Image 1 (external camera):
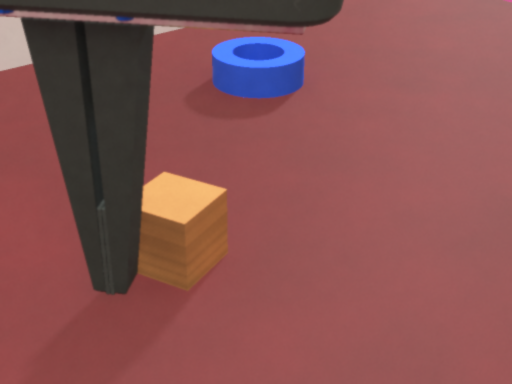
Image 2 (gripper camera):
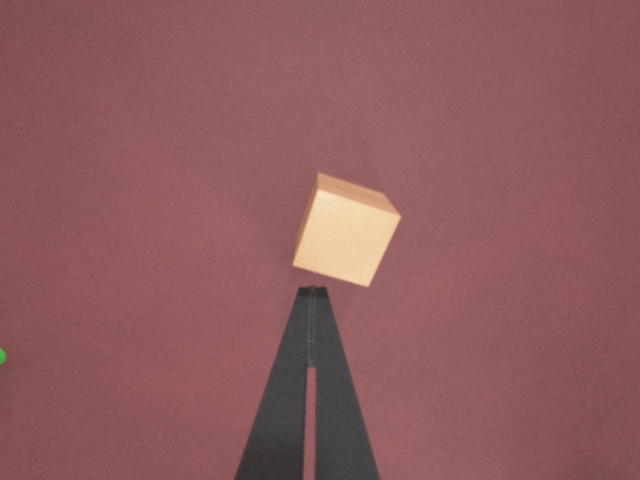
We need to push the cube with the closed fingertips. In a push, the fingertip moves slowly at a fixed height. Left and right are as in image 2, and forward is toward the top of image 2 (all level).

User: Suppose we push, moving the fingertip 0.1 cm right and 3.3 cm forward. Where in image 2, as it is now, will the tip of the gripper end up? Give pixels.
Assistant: (314, 229)

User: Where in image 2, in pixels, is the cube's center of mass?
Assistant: (341, 226)

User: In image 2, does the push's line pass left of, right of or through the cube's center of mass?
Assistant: Left of it

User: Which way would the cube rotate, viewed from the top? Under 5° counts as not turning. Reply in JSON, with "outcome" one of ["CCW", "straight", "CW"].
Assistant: {"outcome": "CW"}
